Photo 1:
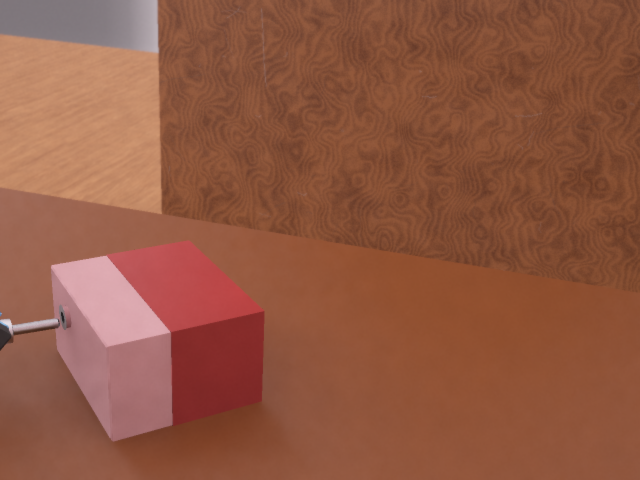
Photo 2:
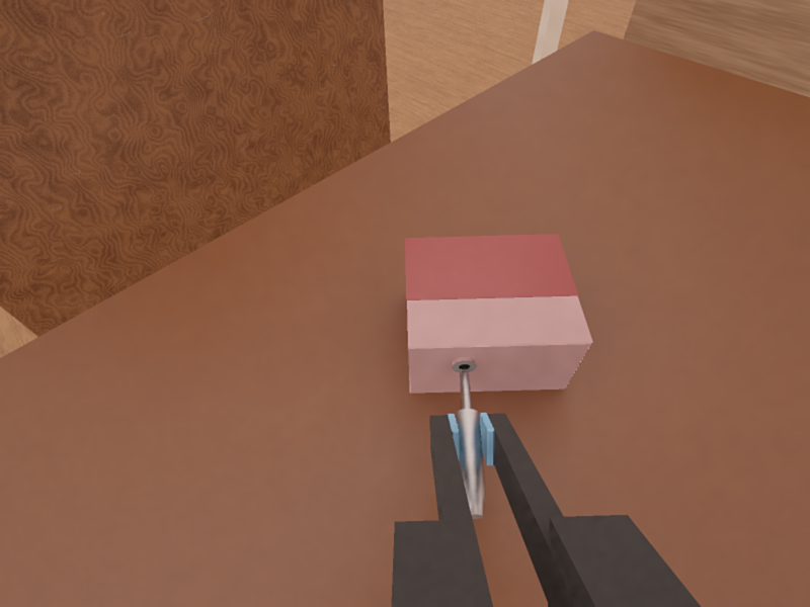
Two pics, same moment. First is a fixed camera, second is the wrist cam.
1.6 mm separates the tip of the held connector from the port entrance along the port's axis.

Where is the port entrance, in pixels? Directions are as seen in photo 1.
(62,317)

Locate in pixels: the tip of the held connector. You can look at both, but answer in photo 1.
(59,322)

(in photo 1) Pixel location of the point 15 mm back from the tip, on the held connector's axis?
(19,329)

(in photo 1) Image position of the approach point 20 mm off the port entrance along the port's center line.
(9,328)

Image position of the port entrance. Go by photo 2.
(464,366)

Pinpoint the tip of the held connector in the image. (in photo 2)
(464,372)

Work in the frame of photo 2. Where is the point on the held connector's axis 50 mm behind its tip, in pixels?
(472,504)

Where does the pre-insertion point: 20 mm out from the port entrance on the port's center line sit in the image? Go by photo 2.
(469,413)

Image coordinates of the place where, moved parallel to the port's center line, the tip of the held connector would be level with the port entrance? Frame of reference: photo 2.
(463,369)

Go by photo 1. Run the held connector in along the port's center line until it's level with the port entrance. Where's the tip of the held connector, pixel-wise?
(63,322)

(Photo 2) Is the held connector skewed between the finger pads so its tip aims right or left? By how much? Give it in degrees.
right, 3 degrees

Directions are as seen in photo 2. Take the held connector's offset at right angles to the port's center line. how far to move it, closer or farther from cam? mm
closer, 2.1 mm

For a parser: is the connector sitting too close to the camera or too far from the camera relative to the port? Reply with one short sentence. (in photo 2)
It is too far from the camera.

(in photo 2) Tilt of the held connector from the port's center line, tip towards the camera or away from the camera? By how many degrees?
away, 2 degrees

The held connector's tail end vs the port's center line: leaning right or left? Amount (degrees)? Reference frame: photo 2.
left, 2 degrees

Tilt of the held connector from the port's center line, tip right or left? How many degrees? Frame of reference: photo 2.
right, 2 degrees

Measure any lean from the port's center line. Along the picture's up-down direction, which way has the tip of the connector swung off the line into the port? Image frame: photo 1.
Downward
